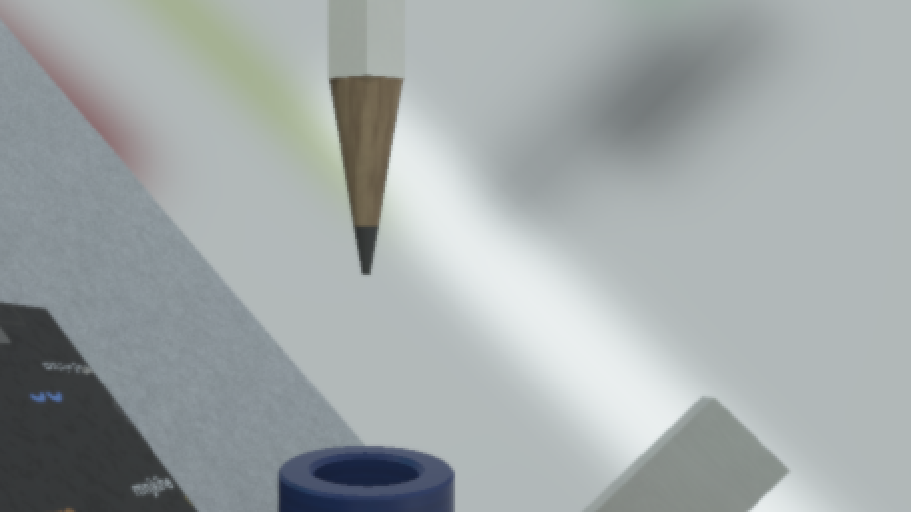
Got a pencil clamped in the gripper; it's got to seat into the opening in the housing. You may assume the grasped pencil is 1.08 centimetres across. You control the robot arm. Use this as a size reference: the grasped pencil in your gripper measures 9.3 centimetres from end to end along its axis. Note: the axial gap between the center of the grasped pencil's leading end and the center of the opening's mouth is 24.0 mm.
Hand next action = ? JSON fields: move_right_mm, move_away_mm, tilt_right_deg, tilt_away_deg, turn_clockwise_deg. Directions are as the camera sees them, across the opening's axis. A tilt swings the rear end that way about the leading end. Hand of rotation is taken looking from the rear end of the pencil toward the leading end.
{"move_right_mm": 0.0, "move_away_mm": 0.0, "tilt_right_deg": 0, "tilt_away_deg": 0, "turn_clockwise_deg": 0}
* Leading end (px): (365, 274)
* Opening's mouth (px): (366, 468)
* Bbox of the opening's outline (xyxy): [313, 454, 418, 484]
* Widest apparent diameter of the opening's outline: 105 px
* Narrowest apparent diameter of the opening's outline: 31 px
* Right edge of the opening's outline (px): (418, 469)
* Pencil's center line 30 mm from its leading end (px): (365, 34)
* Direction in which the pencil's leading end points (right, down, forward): [0.00, 1.00, -0.02]
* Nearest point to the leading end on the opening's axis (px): (365, 274)
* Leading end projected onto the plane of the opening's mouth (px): (366, 468)
